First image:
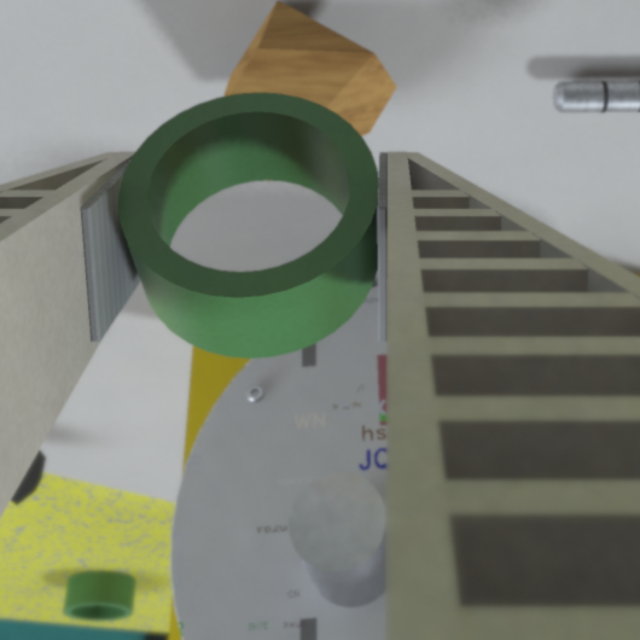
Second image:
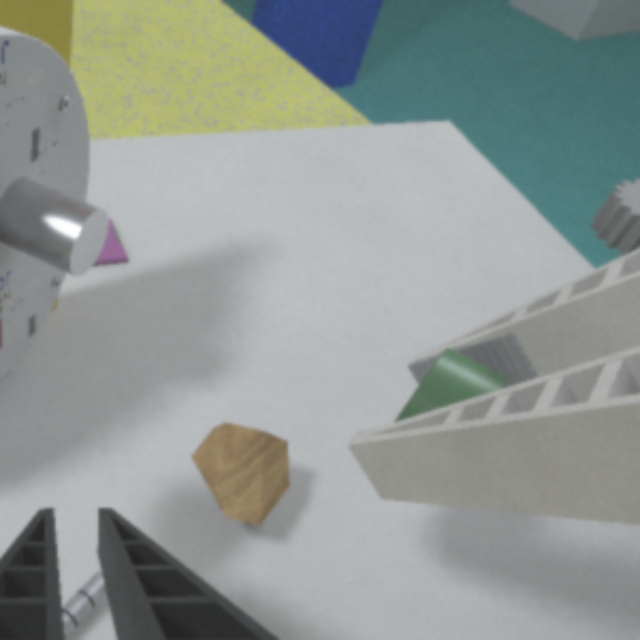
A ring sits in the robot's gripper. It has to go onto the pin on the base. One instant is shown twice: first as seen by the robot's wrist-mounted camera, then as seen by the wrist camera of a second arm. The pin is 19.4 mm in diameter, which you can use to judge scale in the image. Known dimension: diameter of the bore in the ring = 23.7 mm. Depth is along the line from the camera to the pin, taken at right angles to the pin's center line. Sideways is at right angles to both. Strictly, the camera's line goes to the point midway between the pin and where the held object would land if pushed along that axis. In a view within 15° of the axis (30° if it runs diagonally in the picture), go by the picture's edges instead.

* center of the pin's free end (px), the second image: [89, 243]
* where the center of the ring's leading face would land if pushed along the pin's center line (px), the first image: [348, 500]

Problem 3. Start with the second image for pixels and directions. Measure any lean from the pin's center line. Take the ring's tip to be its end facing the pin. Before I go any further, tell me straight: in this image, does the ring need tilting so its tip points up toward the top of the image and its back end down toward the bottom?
No
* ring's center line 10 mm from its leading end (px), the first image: [252, 206]

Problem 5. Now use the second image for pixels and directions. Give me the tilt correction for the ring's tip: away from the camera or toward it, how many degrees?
Toward the camera, 3°

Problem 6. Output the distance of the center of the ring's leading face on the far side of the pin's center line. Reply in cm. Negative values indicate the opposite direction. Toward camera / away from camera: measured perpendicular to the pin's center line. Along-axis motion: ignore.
0.07
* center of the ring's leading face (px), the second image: [407, 404]
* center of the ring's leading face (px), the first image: [261, 253]
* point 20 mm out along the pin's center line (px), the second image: [152, 271]
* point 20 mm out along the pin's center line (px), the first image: [322, 483]
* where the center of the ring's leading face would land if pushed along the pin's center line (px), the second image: [84, 258]
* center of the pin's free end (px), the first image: [337, 520]
